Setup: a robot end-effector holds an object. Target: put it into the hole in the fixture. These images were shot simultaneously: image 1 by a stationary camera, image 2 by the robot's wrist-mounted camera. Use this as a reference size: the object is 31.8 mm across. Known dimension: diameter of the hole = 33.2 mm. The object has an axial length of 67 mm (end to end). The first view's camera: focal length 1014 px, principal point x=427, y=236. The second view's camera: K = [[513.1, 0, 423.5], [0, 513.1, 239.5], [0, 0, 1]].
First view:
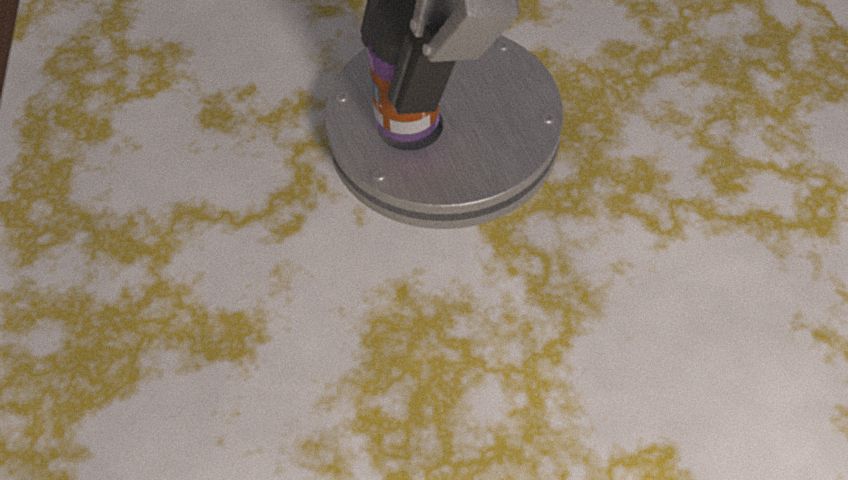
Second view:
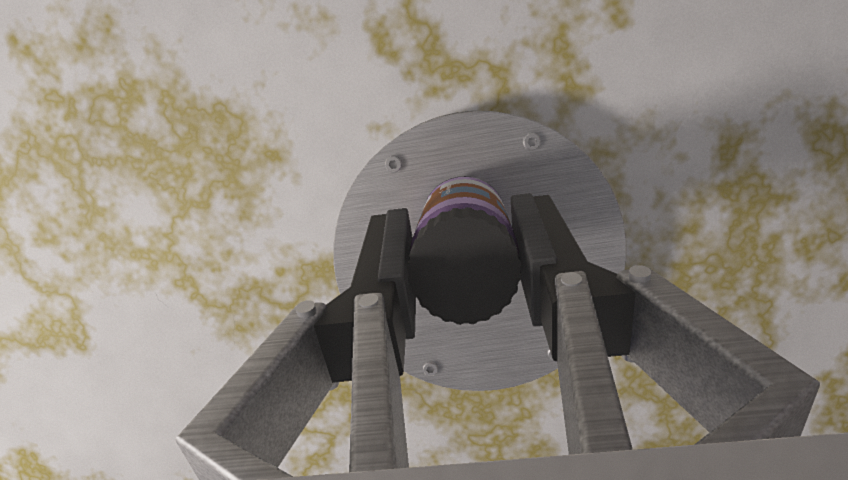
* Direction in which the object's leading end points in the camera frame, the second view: [0.08, -0.26, 0.96]
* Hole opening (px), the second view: x=463, y=217
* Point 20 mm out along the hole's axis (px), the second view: x=465, y=229
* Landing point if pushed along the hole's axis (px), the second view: x=463, y=214
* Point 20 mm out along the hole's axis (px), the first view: x=408, y=97
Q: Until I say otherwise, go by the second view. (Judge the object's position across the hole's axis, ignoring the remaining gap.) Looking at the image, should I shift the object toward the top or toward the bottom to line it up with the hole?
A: Shift it toward the bottom of the image.
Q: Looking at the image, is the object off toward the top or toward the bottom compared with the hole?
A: It's off toward the top of the image.
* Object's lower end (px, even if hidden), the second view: x=463, y=216
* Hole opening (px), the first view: x=410, y=124
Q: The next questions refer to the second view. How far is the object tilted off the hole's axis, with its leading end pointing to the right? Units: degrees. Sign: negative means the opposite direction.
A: 2
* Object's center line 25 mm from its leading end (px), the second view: x=463, y=232
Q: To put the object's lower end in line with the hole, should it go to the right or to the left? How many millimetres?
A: 0.2 mm right
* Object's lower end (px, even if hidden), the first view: x=407, y=119
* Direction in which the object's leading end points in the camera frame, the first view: [0.01, 0.53, 0.85]
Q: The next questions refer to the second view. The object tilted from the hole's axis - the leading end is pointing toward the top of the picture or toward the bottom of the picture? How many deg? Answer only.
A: 0°
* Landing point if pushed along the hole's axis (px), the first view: x=407, y=125
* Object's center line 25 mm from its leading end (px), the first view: x=405, y=85
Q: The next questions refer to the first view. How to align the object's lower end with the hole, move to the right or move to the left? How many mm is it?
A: 1.4 mm right
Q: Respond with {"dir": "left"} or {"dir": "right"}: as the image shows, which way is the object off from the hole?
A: {"dir": "left"}
